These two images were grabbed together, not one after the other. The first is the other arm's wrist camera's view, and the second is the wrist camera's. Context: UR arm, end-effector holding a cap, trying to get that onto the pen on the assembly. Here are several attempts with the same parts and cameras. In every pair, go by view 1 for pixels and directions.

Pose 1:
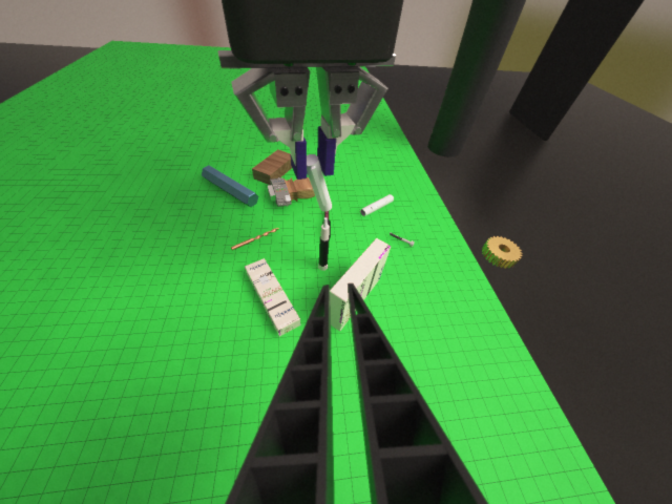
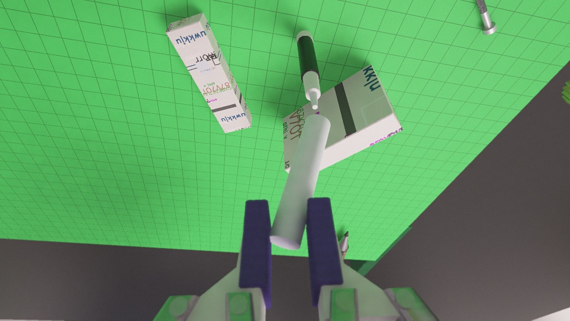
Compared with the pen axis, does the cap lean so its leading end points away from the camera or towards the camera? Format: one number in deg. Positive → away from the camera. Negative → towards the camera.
14

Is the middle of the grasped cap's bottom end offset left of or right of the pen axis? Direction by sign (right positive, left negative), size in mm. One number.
-0.5
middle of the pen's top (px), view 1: (325, 218)

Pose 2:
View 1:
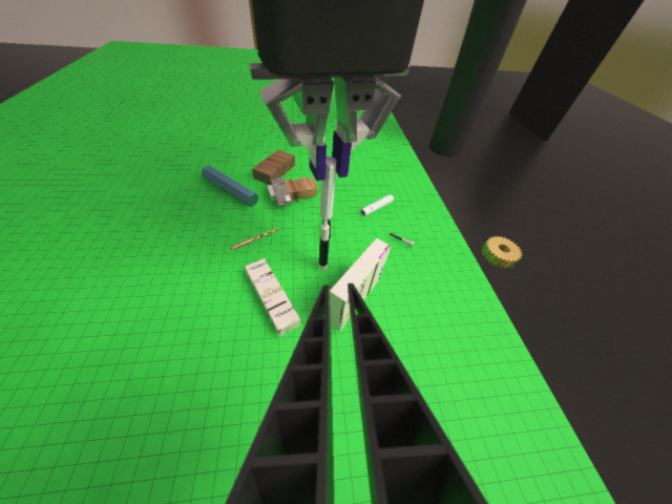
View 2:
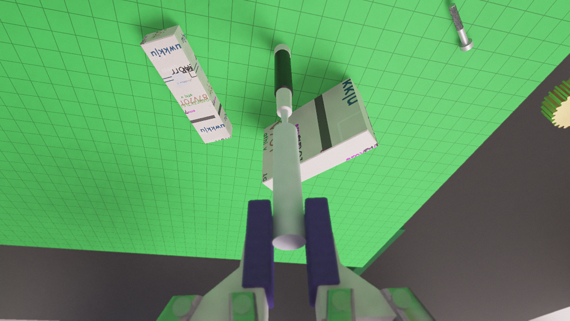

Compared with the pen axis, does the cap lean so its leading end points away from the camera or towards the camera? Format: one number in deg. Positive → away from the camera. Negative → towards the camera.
0

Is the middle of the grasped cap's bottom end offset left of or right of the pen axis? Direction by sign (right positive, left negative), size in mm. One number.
0.0
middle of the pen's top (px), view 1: (325, 218)

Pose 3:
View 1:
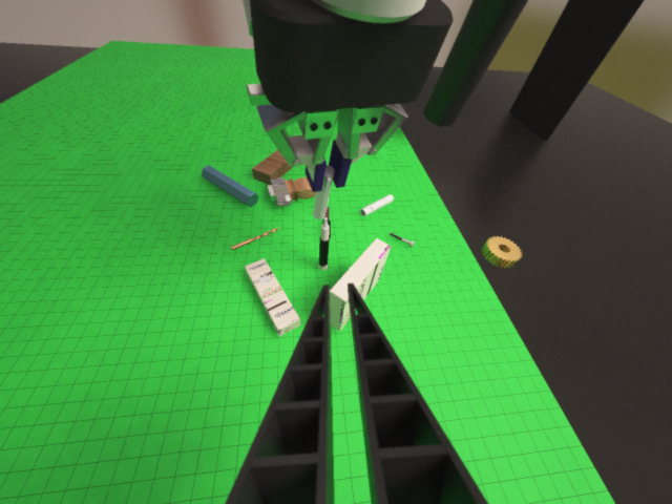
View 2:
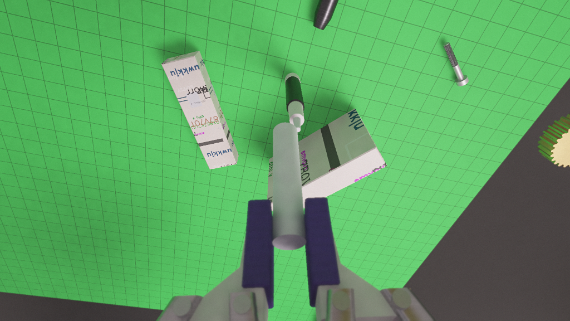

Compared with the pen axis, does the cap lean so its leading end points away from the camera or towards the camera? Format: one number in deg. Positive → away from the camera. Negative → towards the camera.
13

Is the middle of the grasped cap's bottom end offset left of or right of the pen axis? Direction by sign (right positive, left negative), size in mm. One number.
-6.4
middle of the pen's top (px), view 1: (325, 218)

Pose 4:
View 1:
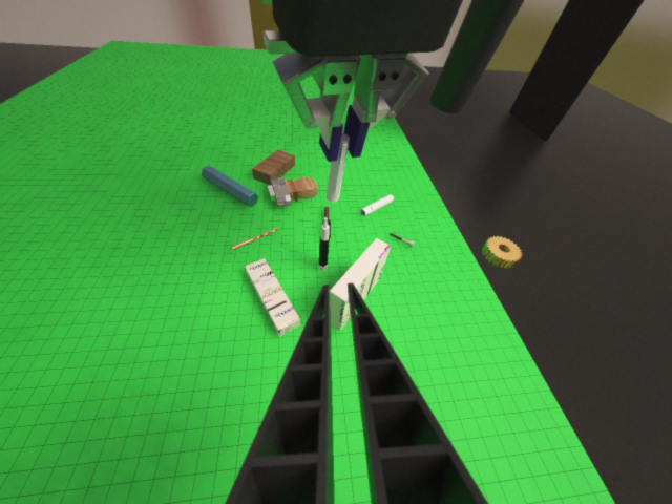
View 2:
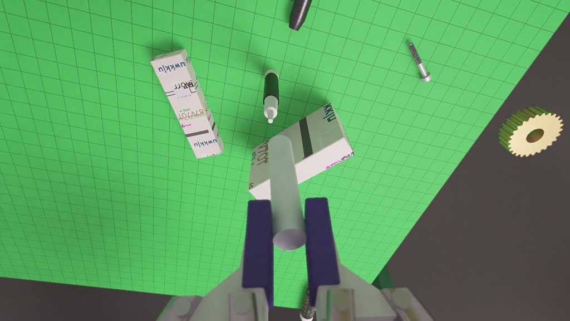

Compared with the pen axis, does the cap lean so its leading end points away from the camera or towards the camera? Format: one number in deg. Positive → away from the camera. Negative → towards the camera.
1

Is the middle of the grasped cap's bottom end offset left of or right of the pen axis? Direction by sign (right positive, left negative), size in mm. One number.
4.7
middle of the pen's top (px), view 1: (325, 218)

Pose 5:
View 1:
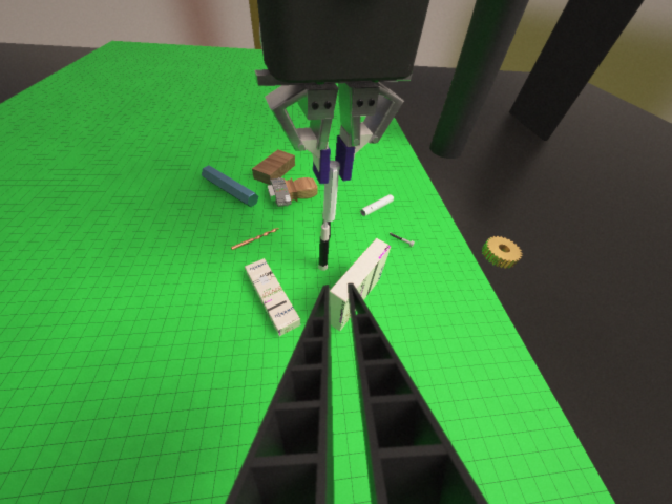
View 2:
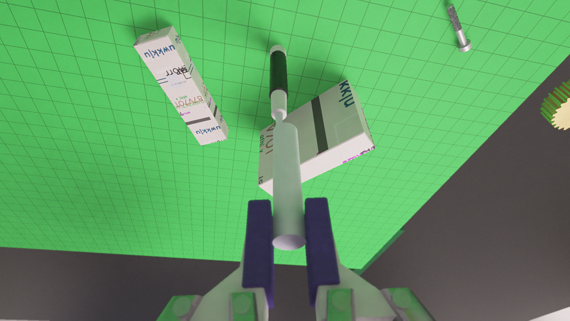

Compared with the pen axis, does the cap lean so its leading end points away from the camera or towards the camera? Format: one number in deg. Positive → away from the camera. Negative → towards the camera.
0

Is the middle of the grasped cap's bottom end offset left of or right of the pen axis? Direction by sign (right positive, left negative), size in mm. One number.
2.8
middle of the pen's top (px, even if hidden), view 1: (325, 218)

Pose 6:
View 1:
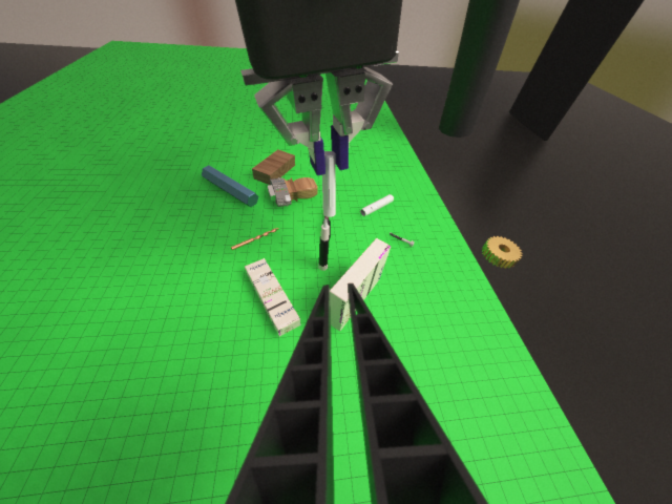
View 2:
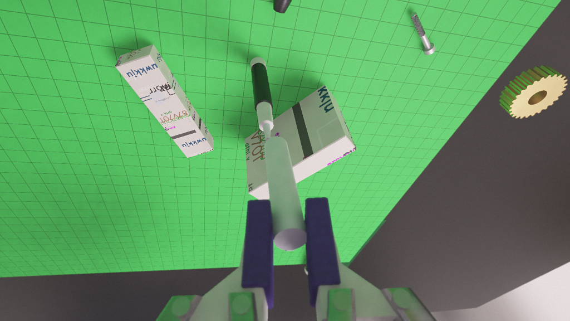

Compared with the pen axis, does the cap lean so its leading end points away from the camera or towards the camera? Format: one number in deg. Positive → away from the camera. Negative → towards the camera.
-10

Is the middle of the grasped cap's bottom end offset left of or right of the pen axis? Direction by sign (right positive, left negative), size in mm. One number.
3.1
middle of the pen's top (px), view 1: (325, 218)
